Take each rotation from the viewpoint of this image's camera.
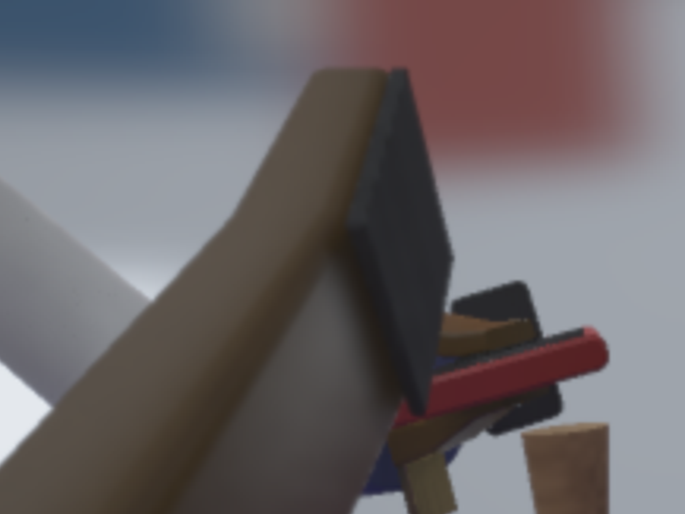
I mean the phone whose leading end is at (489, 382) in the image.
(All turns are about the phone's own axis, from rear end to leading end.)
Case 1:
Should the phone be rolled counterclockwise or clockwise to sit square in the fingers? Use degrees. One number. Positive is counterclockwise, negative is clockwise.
0
